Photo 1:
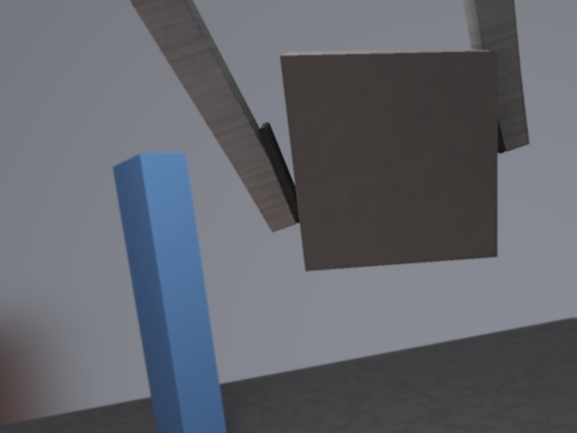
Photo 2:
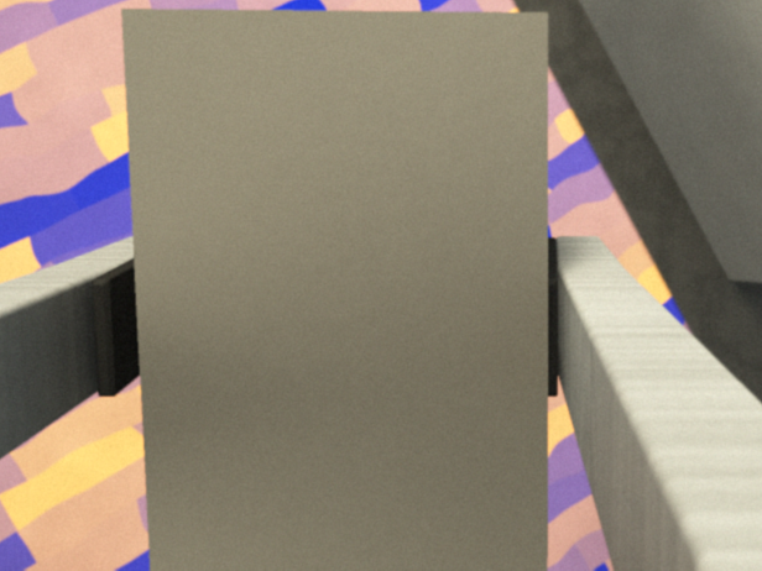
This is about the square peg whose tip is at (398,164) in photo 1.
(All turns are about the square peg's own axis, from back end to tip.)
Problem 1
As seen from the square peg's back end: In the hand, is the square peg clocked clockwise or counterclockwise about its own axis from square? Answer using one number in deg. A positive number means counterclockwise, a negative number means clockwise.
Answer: 16

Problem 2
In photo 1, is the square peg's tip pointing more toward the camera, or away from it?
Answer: Toward

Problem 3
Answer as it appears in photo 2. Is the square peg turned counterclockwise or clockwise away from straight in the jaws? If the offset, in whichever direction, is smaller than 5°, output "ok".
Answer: Counterclockwise

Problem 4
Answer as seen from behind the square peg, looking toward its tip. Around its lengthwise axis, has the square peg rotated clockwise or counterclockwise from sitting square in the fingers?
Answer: Counterclockwise
